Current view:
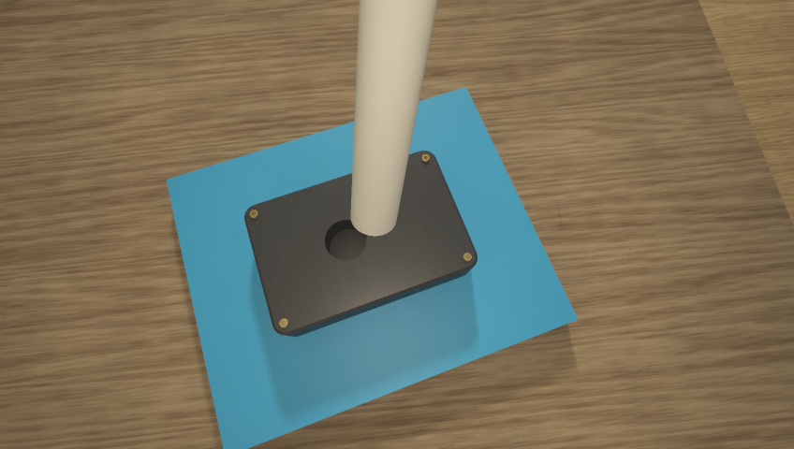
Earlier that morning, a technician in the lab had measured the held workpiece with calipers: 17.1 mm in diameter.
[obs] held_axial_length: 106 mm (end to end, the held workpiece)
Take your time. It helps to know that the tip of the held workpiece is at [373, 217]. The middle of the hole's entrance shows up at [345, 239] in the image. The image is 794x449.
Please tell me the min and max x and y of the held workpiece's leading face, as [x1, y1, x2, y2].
[350, 199, 396, 235]

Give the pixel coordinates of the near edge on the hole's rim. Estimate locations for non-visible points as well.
[351, 259]

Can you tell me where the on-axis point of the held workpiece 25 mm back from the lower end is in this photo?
[379, 169]

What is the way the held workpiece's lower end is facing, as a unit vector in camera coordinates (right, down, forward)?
[-0.11, 0.60, 0.79]

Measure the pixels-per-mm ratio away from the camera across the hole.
2.0

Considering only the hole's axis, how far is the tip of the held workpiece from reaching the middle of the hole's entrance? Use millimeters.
44.2 mm

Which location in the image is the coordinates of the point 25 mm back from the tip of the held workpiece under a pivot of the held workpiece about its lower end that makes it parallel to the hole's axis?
[370, 192]

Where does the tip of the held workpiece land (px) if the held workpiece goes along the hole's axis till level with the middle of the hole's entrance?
[377, 246]

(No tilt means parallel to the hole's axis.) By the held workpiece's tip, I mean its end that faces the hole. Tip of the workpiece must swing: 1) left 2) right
2

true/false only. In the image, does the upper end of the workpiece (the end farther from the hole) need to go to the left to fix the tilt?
true

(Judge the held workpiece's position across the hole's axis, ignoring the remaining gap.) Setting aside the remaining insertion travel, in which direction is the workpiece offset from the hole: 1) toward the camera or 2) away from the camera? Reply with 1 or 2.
1

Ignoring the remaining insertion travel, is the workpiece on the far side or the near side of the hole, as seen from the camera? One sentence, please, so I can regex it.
It is on the near side.

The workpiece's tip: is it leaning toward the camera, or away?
toward

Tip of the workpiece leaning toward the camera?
Yes

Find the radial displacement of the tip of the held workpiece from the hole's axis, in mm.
15.7
